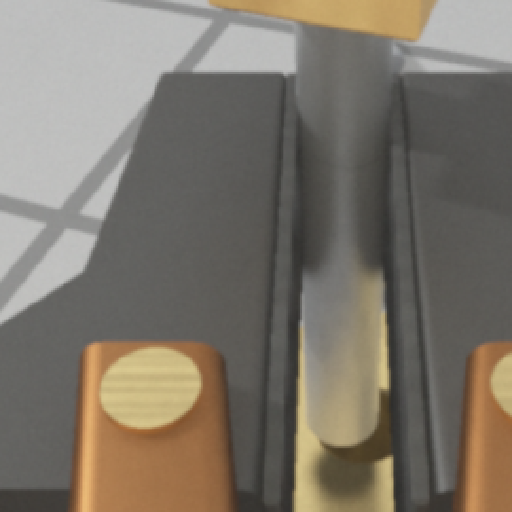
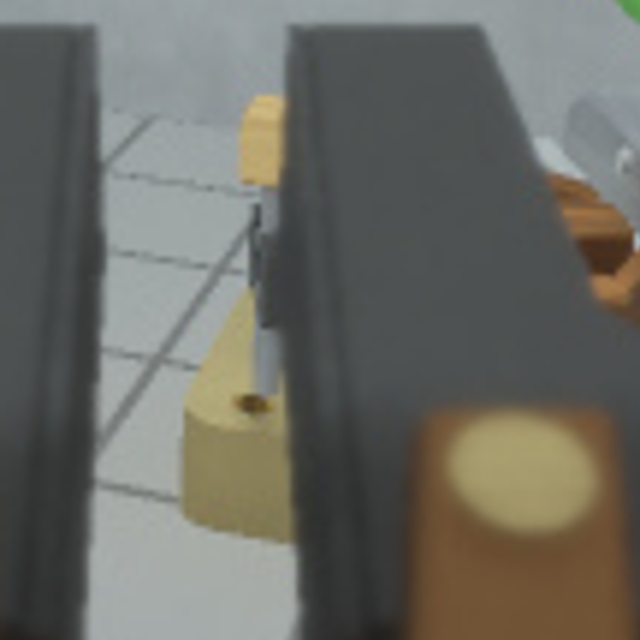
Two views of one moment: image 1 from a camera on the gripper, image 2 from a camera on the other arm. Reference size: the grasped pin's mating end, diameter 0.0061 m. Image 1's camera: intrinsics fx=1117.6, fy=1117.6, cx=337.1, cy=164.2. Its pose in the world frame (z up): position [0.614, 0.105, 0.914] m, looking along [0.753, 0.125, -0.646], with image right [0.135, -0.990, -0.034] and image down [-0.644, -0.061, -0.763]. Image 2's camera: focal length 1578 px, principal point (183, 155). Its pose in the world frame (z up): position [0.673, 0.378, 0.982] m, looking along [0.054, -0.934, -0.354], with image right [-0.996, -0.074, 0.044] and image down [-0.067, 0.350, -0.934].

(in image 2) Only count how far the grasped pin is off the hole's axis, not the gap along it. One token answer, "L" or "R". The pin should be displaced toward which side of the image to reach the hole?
L
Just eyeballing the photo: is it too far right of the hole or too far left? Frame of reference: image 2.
It's too far right.
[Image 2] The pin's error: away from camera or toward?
Toward the camera.
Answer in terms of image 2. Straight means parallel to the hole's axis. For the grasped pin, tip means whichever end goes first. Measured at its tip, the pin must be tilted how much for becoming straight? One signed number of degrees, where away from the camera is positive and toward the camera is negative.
+2°
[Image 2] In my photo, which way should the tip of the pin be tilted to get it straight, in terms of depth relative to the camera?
Away from the camera
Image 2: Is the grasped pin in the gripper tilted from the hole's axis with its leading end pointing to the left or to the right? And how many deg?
Right, 1°
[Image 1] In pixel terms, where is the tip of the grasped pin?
(342, 415)
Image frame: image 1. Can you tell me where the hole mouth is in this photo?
(362, 422)
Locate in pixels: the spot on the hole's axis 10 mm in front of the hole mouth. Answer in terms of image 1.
(360, 347)
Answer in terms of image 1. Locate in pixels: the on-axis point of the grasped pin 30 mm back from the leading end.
(343, 133)
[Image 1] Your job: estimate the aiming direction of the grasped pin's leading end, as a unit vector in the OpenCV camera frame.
[0.00, 0.77, 0.64]
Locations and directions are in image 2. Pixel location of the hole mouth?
(253, 403)
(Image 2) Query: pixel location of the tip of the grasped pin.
(266, 389)
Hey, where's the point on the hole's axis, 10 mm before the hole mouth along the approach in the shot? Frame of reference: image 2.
(256, 356)
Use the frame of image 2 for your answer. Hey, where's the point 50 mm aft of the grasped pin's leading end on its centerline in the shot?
(281, 134)
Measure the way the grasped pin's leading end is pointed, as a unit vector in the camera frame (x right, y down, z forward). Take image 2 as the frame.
[-0.04, 0.95, 0.32]
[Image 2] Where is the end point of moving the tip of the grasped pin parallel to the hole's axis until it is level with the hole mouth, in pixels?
(265, 408)
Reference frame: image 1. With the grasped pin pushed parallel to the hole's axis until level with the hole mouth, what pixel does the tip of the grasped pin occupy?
(343, 443)
